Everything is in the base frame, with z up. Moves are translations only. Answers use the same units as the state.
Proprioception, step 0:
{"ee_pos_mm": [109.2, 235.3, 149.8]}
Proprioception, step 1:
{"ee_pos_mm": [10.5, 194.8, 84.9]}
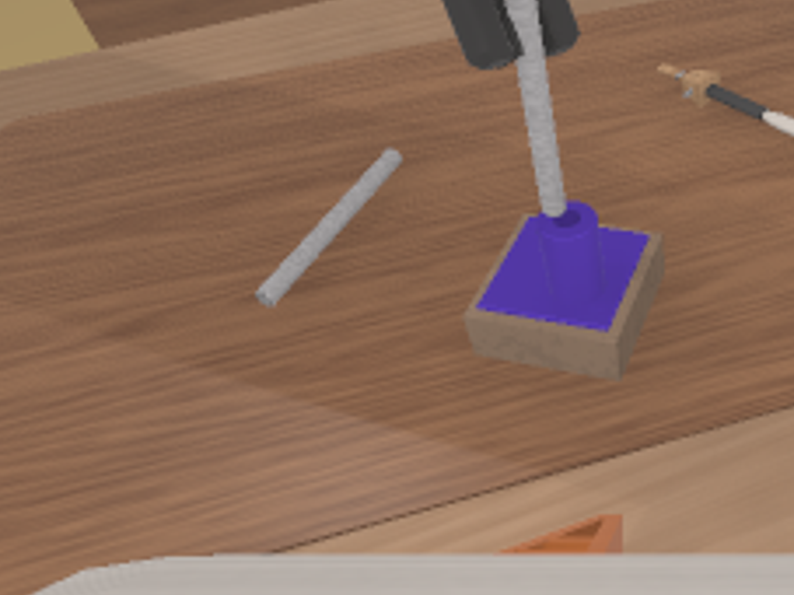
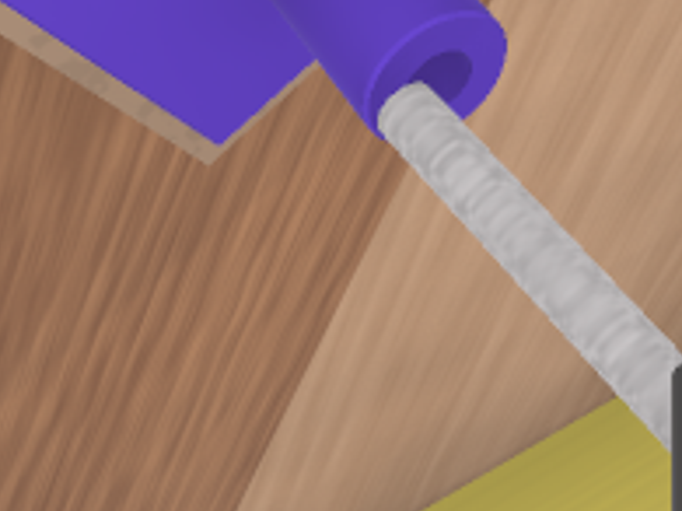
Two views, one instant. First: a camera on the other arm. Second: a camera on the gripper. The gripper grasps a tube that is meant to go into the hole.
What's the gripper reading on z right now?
84.9 mm
